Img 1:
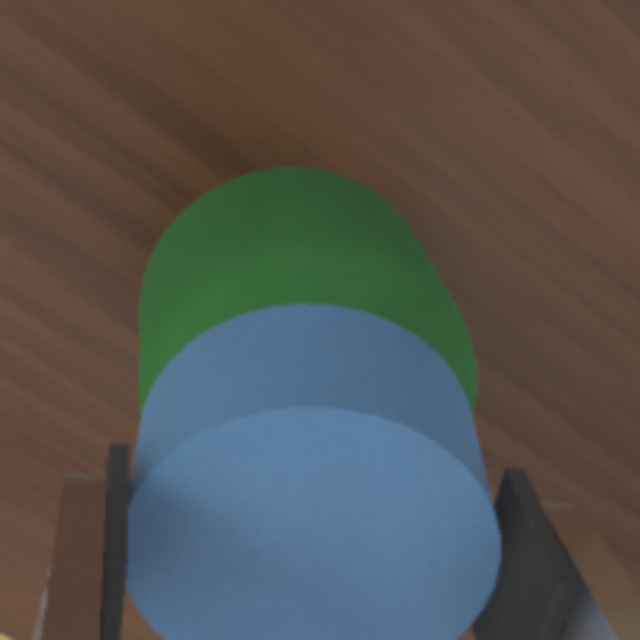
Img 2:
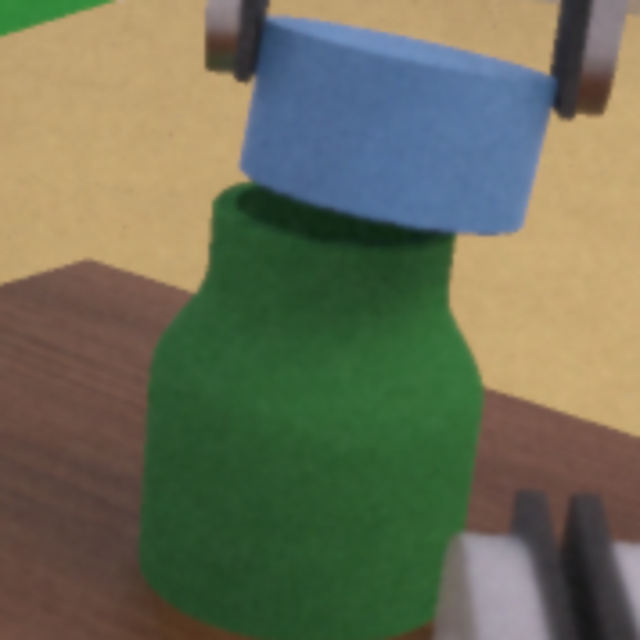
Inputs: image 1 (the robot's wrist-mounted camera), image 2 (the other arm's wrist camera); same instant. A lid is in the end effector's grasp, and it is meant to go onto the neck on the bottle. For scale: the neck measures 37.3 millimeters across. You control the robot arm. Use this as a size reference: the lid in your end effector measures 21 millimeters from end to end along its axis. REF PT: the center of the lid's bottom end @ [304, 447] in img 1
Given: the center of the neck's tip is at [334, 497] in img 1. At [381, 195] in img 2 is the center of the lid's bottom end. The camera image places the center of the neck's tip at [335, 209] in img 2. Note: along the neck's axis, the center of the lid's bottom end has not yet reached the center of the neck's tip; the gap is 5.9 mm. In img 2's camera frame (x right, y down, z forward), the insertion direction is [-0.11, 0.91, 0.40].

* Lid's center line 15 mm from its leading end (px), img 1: [306, 525]
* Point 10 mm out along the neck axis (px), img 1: [345, 541]
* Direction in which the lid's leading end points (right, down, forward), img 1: [0.07, -0.58, 0.81]
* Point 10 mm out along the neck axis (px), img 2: [342, 145]
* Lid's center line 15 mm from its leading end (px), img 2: [403, 92]
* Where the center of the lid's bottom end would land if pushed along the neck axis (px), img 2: [376, 235]
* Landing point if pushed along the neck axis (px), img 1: [298, 423]
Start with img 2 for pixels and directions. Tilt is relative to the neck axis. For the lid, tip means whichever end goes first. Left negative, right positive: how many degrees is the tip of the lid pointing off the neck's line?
-5°
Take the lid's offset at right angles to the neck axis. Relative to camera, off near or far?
Near
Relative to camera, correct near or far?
Far
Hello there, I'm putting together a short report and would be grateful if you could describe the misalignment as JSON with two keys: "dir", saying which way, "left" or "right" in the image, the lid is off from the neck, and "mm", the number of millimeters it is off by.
{"dir": "right", "mm": 6.5}
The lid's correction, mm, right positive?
-6.5 mm
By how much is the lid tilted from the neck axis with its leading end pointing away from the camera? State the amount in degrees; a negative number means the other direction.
-6
